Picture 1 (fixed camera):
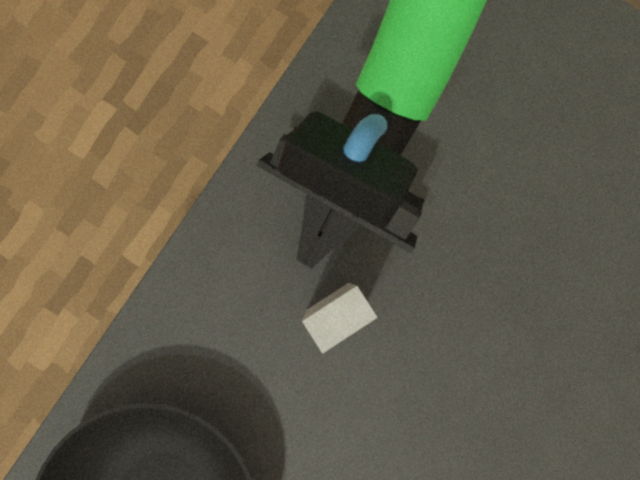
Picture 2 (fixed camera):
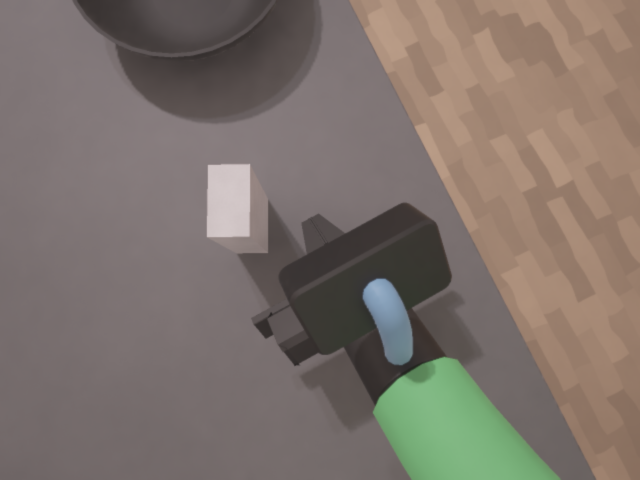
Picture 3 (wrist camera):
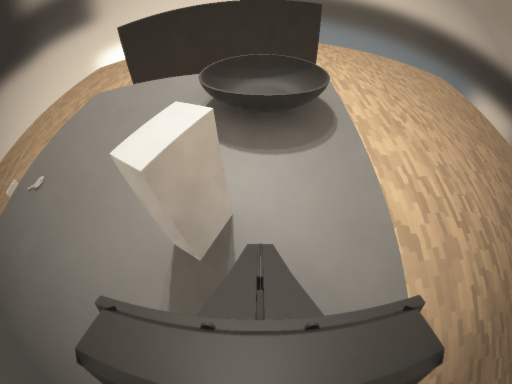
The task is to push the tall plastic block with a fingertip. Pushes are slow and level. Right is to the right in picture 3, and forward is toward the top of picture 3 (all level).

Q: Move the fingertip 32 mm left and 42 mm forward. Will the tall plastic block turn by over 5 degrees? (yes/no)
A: yes

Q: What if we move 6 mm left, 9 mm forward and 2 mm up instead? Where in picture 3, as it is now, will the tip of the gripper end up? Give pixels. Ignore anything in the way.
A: [250, 234]

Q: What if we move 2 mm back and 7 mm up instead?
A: [260, 248]
